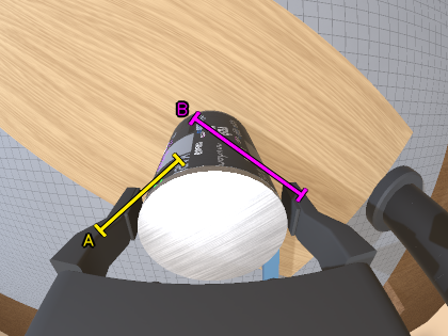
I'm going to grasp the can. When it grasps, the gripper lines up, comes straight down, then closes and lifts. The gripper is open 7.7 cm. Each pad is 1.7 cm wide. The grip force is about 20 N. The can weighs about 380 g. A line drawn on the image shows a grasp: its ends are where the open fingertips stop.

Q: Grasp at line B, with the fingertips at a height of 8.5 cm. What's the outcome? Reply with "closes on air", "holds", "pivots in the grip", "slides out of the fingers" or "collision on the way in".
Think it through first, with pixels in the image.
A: Open fingertips: [194, 118] and [301, 195]
Way in: clear.
The fingers overlap it by 2.5 cm from their tips.
They meet a corner or a slope.
That's too steep for friction to hold.
Answer: slides out of the fingers
